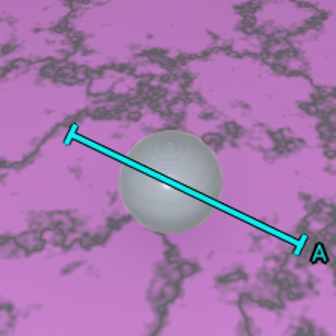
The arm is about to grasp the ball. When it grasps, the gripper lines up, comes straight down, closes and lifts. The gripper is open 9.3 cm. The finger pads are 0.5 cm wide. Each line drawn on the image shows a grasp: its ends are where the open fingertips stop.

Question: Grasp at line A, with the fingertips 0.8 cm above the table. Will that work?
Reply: Yes
